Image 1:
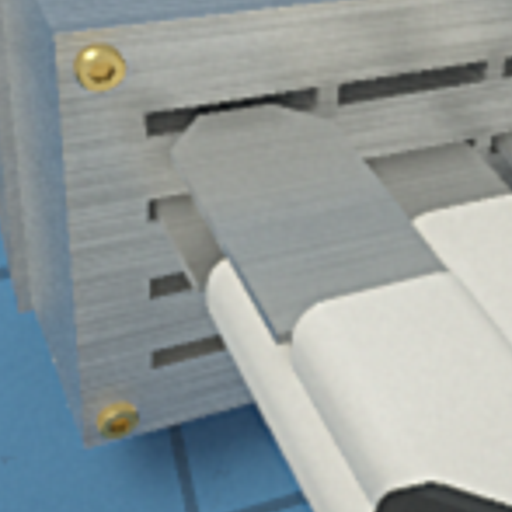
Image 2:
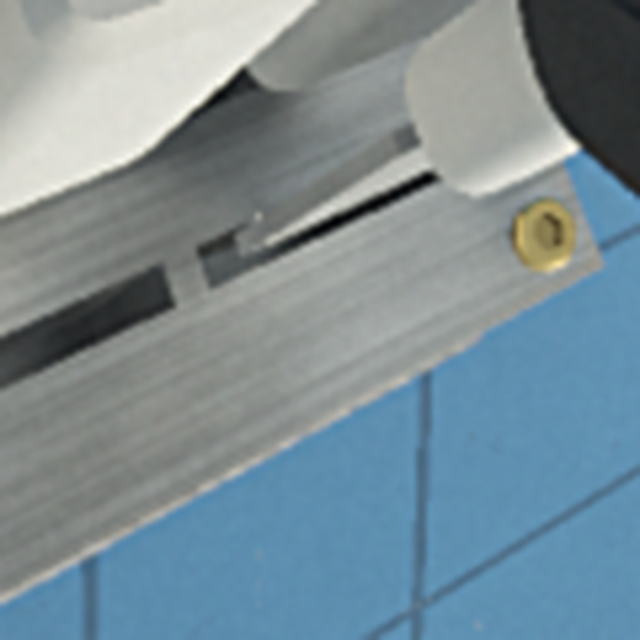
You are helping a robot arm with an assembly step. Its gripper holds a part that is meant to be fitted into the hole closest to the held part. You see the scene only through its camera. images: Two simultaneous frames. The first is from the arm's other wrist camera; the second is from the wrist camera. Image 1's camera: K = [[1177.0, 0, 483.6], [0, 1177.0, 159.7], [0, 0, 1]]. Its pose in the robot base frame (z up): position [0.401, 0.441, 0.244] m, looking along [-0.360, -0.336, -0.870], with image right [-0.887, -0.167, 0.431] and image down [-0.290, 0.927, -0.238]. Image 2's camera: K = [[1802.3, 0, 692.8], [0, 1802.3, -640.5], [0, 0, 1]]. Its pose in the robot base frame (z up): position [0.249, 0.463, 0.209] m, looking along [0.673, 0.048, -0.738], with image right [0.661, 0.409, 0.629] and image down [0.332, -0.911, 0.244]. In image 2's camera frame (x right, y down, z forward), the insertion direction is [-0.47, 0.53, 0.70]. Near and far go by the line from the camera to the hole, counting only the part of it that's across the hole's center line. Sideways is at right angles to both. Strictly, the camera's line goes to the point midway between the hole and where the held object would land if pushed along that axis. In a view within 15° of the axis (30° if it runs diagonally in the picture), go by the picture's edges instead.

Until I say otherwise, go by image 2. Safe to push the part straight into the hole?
Yes. It's lined up and straight, so push it straight in.
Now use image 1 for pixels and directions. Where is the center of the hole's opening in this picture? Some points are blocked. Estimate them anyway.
(235, 111)
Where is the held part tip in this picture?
(235, 112)
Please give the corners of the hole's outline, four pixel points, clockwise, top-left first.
(145, 113), (319, 86), (317, 109), (145, 137)
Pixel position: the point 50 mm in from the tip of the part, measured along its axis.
(377, 321)
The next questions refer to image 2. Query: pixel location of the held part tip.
(331, 207)
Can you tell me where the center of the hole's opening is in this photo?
(331, 208)
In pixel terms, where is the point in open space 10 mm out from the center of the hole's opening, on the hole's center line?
(366, 187)
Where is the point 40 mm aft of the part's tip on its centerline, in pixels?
(489, 109)
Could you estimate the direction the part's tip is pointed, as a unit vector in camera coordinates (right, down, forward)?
[-0.47, 0.53, 0.70]
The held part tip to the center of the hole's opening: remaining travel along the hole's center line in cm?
0.0 cm
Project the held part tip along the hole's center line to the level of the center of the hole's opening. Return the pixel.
(330, 207)
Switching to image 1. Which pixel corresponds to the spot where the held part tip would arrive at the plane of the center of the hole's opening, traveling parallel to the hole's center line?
(235, 111)
